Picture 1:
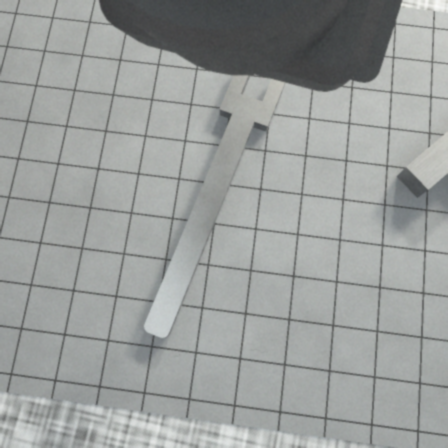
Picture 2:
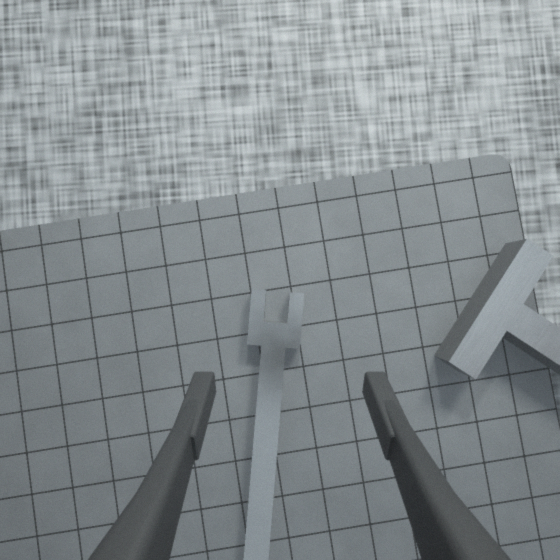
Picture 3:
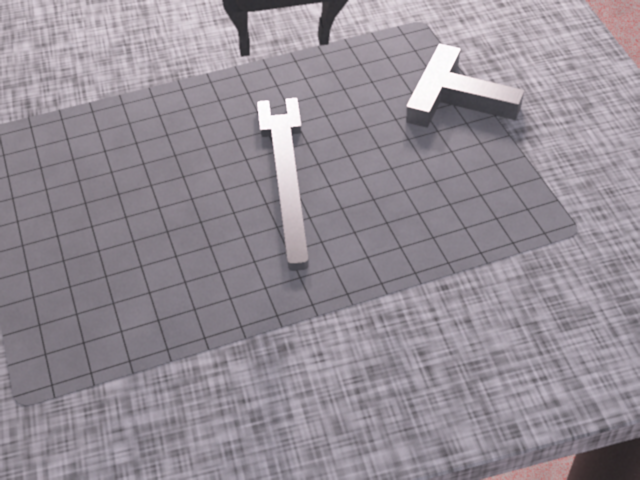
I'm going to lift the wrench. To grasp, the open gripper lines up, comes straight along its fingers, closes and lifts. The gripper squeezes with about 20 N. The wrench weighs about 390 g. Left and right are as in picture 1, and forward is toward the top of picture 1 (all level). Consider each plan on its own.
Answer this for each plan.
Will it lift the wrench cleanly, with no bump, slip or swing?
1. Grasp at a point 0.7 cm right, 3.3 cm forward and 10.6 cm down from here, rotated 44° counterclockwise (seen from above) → No
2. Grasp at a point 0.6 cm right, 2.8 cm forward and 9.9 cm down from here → No
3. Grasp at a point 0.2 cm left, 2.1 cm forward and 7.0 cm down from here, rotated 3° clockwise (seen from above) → No
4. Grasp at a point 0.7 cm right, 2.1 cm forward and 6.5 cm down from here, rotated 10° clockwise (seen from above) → No
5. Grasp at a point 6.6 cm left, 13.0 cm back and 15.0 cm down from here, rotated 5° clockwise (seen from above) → No
